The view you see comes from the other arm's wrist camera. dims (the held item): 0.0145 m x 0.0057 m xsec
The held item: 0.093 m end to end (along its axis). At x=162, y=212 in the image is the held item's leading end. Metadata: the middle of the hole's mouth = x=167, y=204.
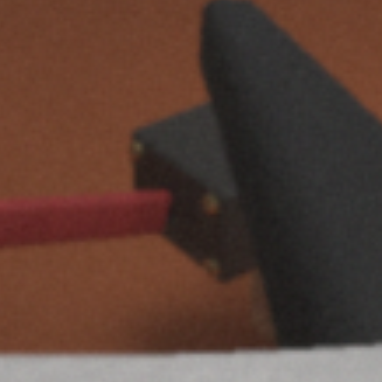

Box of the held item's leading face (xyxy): [153, 189, 171, 233]
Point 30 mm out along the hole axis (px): x=84, y=239
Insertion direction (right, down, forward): [0.87, -0.28, 0.41]
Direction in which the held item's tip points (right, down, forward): [0.84, 0.03, 0.55]
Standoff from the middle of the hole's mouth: 3.7 mm
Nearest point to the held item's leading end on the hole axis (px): x=157, y=208
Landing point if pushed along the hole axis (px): x=172, y=207
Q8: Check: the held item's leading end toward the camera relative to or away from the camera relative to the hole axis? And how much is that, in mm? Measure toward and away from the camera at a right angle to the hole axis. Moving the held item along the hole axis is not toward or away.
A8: Unclear from this view: somewhere between 4.0 mm toward and 7.0 mm away. A closer look or another angle would help.
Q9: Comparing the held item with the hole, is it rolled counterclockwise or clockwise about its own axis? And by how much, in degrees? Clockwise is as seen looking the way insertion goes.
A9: Can't tell exactly from this view: probably between 21° clockwise and 14° counterclockwise. A closer look or another angle would help.
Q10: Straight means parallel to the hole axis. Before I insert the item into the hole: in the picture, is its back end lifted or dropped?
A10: Lifted
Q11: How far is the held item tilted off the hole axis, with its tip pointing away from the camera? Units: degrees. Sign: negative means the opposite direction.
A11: 14
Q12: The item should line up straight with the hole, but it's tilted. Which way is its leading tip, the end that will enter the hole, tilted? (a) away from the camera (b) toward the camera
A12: a
